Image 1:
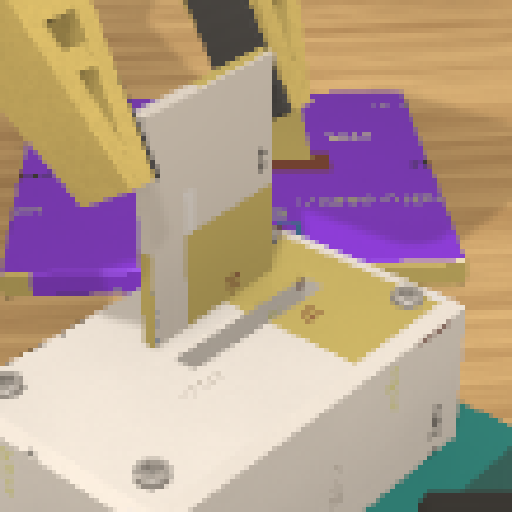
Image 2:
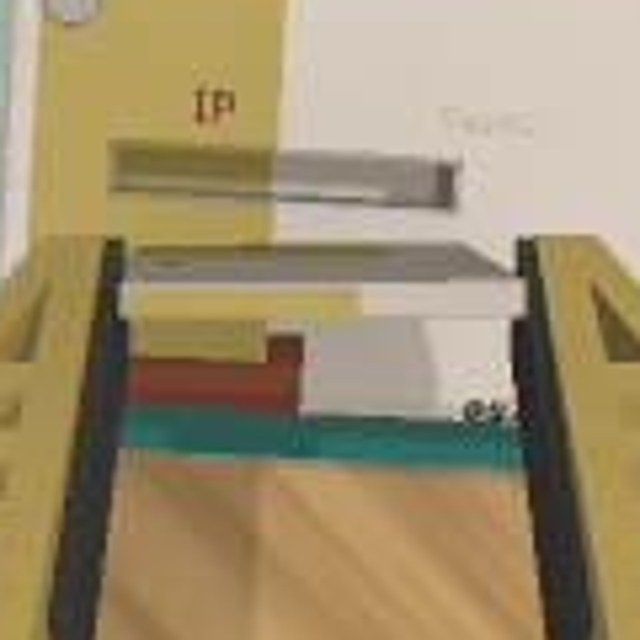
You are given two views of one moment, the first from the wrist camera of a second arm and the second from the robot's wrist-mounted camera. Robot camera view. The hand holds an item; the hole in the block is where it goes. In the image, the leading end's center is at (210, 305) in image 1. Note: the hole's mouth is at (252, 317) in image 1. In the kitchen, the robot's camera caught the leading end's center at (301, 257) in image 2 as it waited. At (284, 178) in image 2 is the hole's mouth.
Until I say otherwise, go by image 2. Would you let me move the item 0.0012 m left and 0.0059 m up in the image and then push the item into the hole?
No. Roll the item 3° clockwise, as seen from its rear end. Then make that move, and guide it straight in.
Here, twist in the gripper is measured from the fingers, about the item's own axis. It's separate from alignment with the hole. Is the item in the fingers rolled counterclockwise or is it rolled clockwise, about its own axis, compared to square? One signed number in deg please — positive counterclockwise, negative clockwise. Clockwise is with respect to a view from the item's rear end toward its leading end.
0
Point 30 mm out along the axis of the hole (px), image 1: (251, 104)
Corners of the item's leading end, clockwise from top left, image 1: (143, 344), (260, 265), (272, 270), (156, 350)
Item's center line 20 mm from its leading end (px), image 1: (207, 169)
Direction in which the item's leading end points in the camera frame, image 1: [0.04, 0.87, 0.48]
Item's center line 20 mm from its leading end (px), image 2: (314, 281)
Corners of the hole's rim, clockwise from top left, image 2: (114, 145), (456, 164), (453, 211), (111, 191)
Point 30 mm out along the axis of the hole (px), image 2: (302, 198)
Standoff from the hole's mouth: 0.0002 m
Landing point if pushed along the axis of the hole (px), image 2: (301, 257)
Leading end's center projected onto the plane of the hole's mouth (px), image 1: (210, 306)
